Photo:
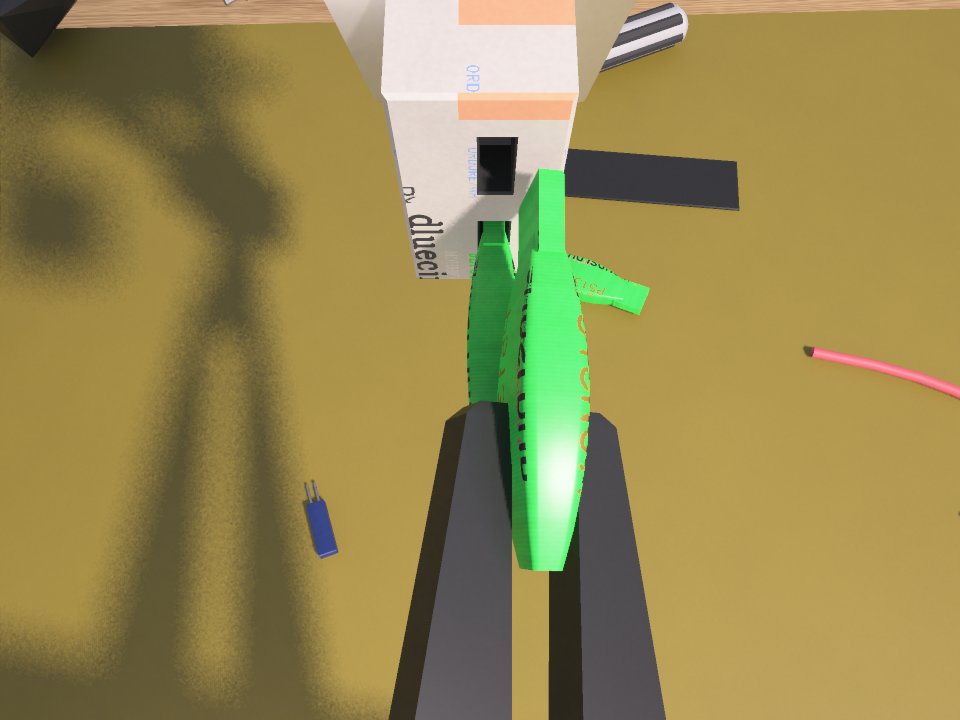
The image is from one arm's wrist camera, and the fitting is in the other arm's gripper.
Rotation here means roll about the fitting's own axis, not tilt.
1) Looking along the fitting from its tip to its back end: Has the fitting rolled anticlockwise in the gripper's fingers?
no
